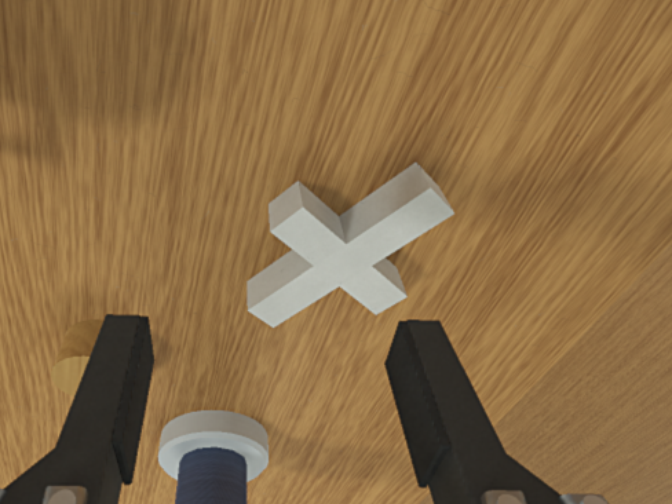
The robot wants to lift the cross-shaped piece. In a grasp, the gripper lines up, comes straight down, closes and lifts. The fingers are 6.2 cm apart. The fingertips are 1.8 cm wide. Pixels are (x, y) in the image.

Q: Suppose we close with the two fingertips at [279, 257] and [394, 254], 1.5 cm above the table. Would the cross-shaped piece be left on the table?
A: No.
